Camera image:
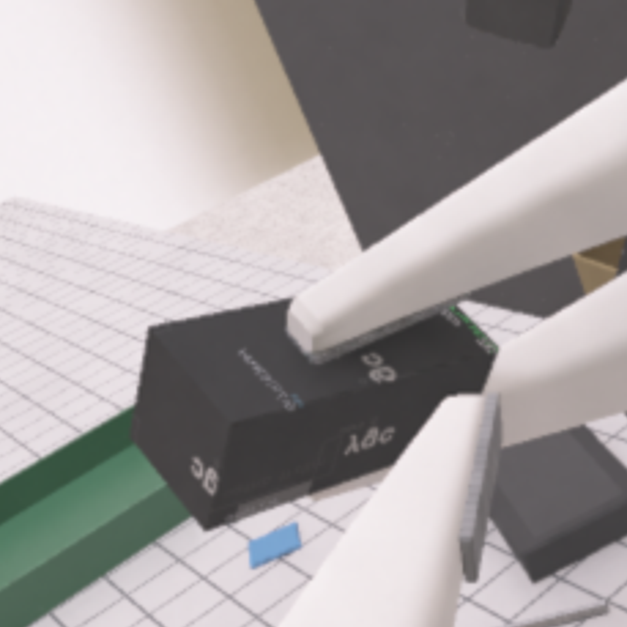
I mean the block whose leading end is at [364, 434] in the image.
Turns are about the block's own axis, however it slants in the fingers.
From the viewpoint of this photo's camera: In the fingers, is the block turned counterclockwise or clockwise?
clockwise
